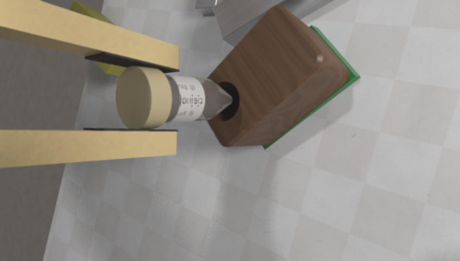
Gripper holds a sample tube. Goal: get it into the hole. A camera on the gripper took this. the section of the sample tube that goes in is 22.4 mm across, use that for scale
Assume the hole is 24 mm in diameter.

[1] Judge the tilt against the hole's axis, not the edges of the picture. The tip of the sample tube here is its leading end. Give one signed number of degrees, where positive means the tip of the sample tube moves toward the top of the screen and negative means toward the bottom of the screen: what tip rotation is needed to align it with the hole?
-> -5

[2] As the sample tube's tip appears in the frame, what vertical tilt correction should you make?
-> Tip tilted down

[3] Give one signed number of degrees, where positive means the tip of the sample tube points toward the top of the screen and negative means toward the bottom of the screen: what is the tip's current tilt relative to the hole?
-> 5

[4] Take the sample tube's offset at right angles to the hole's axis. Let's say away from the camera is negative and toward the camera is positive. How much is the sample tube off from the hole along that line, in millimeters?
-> +5 mm

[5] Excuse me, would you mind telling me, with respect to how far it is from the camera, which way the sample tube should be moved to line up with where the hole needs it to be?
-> Farther from the camera

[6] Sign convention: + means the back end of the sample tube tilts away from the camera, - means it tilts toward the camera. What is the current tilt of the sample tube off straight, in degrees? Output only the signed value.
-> +3

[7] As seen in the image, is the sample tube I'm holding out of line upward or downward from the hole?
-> upward

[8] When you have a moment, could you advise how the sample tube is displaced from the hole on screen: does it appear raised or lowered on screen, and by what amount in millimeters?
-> Raised, 1 mm
